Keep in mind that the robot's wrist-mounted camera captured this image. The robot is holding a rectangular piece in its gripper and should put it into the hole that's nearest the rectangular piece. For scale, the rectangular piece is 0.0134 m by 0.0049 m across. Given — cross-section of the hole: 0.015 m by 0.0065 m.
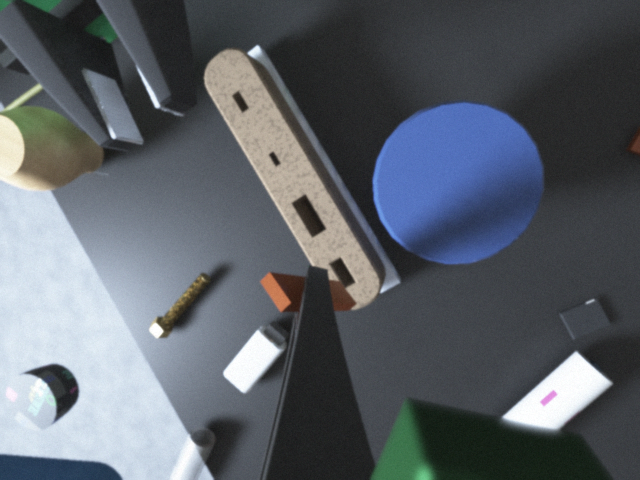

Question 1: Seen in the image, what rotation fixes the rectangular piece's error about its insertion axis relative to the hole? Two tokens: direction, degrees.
clockwise 14
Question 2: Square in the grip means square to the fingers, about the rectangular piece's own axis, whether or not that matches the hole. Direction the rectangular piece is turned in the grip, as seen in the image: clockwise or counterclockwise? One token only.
clockwise
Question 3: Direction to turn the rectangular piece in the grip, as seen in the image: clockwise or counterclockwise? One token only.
counterclockwise
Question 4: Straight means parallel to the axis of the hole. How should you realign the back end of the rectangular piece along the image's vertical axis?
Tilt it down
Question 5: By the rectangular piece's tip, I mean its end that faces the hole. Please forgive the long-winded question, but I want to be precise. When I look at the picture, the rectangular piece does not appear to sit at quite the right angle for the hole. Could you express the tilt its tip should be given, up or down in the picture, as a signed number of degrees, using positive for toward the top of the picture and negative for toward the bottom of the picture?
+15°
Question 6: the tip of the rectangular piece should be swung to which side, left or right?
left
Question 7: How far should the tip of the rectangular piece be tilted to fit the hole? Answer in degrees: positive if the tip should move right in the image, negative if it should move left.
-15°
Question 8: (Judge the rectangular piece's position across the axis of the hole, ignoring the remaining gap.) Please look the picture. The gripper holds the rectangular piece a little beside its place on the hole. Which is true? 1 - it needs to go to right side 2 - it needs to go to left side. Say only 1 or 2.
2
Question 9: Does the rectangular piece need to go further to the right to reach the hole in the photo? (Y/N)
N
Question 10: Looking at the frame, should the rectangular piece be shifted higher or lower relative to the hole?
Higher
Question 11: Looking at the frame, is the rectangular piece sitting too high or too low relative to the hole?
Too low
